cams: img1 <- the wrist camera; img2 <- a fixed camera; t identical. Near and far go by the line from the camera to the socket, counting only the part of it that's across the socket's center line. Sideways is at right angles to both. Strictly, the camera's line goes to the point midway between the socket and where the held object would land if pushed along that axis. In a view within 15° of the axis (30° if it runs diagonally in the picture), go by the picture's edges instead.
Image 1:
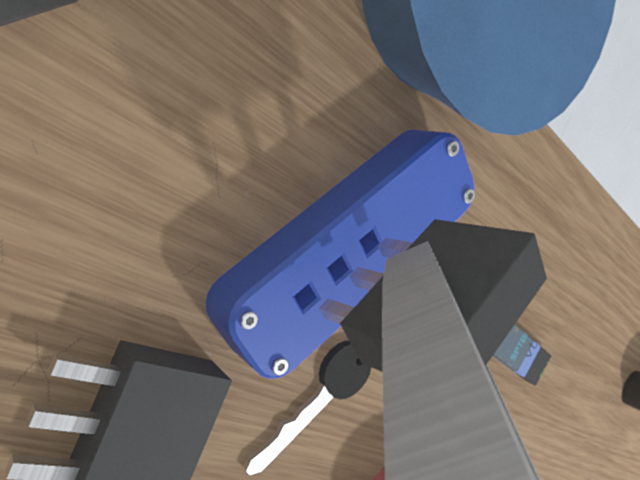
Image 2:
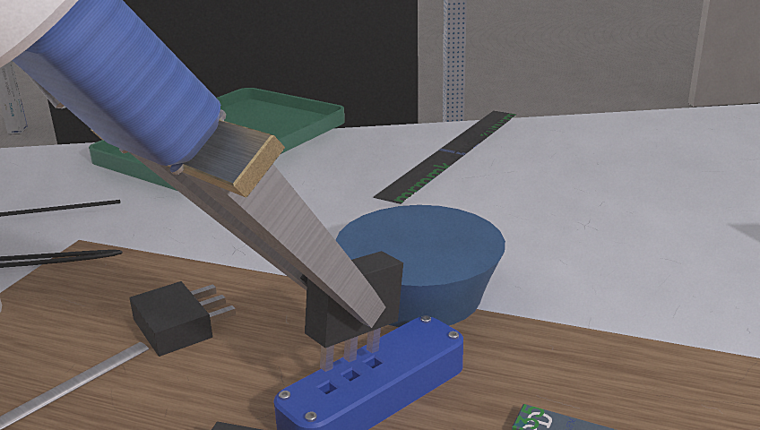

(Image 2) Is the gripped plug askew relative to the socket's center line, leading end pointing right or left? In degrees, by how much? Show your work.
Leading end at (349, 358)
30 mm back along its center line: (354, 292)
If it were straight, that would be at (346, 295)
The difference has a component of 8.6 px right
At about 2.59 px/mm, that's 8.6 / 2.59 = 3.3 mm
Its rear end leans asin(3.3 / 30) = 6° that way, so its leading end points left
Final answer: left, 6 degrees

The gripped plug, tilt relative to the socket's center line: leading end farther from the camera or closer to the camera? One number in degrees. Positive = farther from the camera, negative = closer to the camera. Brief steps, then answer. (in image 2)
If it were straight, the gripped plug would be seen about 54° from end-on
It's seen about 58° from end-on
Its rear end leans 58 - 54 = 4° farther from the camera, so its leading end points closer to the camera
Final answer: -4
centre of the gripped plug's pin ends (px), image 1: (356, 276)
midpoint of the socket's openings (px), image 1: (340, 269)
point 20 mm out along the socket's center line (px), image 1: (389, 291)
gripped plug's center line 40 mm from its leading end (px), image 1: (495, 314)
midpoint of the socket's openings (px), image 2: (351, 374)
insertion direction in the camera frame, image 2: [0.03, 0.90, 0.44]
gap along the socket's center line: 7.4 mm
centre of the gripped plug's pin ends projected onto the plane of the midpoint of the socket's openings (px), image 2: (350, 373)
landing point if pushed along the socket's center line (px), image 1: (339, 268)
